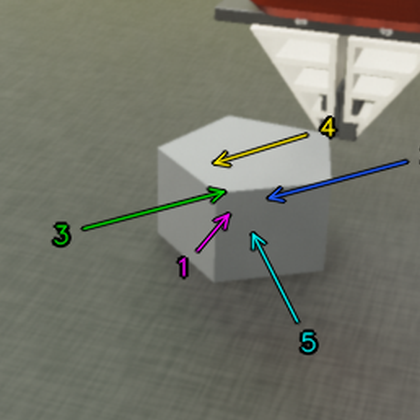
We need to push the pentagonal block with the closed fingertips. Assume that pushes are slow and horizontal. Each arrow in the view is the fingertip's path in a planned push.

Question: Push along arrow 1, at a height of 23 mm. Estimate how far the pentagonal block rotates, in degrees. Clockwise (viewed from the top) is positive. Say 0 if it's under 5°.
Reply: 0
